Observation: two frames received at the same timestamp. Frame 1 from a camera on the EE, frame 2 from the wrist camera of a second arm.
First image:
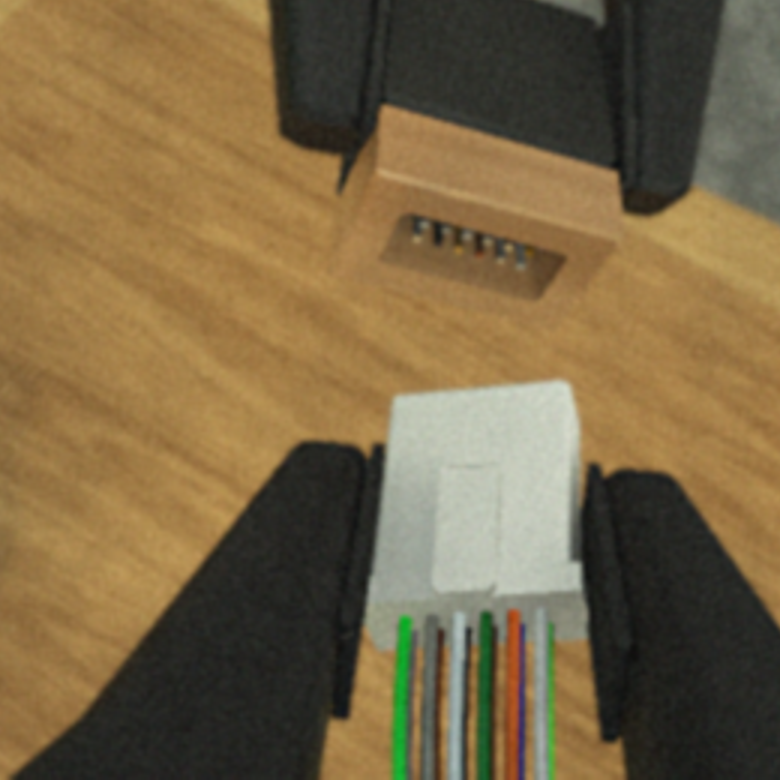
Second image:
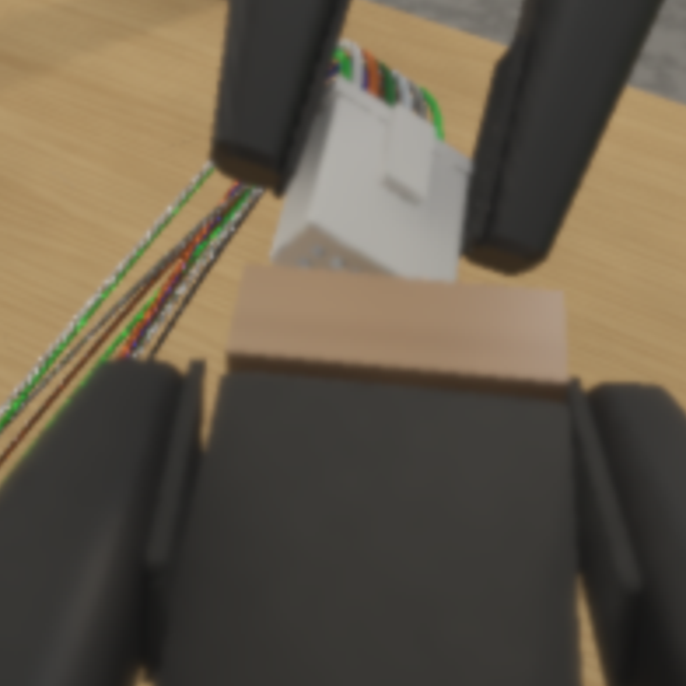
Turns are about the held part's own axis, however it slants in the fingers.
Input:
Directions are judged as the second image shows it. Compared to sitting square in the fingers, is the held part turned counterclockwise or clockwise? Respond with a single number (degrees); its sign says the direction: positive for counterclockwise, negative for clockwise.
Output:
-16.5
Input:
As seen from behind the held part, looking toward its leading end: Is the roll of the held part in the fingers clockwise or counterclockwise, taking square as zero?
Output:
Counterclockwise
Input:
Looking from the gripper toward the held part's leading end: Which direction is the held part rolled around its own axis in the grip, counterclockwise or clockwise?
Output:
Counterclockwise
